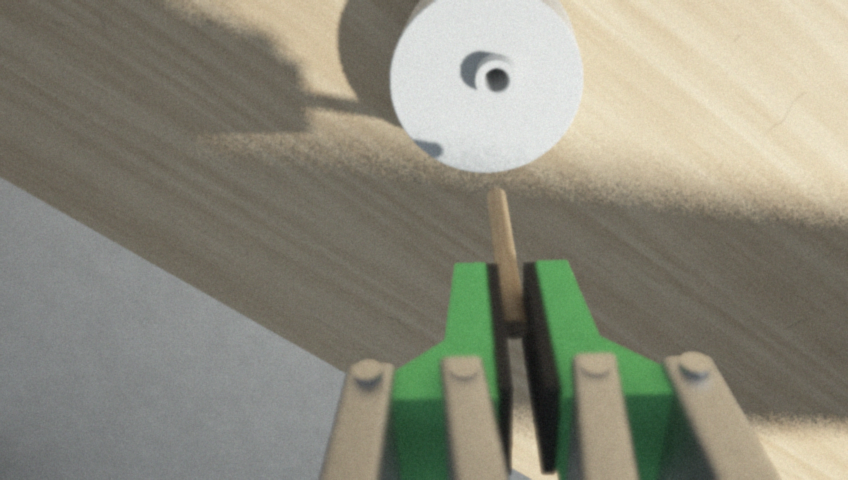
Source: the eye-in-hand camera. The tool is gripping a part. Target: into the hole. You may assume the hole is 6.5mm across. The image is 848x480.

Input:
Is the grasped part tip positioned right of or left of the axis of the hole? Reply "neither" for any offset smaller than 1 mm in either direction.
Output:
right
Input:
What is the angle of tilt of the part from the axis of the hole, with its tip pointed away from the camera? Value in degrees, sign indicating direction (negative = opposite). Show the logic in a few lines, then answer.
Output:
Tip at x=496, y=196
50 mm back along its center line: x=512, y=311
If it were straight, that would be at x=491, y=315
The difference has a component of 4.5 px towards the camera
At about 3.89 px/mm, that's 4.5 / 3.89 = 1.2 mm
Its tail end leans asin(1.2 / 50) = 1° that way, so its tip points away from the camera
So: +1
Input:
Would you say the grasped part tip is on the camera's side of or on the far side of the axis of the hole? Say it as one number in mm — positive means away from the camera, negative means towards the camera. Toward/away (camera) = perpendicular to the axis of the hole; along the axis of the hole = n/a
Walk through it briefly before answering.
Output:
Tip at x=496, y=196, hole at x=496, y=80
Gap along the axis ≈ 17.2 mm
Pushed straight in, it lands at x=497, y=167
Its miss has a component of 86.1 px away from the camera
Scale that way ≈ 3.39 px/mm
Offset = 86.1 / 3.39 = 25.4 mm
So: +25.4
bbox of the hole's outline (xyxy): [483, 68, 508, 92]
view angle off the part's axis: 28 deg
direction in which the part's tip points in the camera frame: [0.03, -0.52, 0.85]
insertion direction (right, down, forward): [0.11, -0.54, 0.84]
